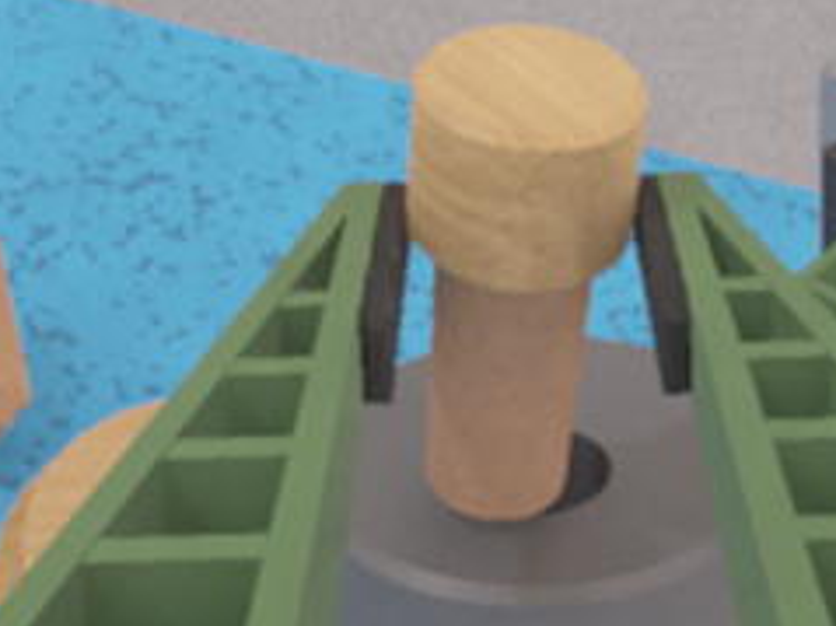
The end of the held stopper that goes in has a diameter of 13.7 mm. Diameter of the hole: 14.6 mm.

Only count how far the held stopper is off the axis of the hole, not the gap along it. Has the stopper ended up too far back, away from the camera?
No
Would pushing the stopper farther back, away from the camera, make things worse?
No
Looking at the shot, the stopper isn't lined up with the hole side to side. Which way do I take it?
Right
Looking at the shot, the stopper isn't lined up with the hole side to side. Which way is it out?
Left
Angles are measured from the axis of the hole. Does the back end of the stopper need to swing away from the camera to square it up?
Yes
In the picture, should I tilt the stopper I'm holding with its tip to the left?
No
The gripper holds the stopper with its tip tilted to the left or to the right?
The tip is tilted to the left.
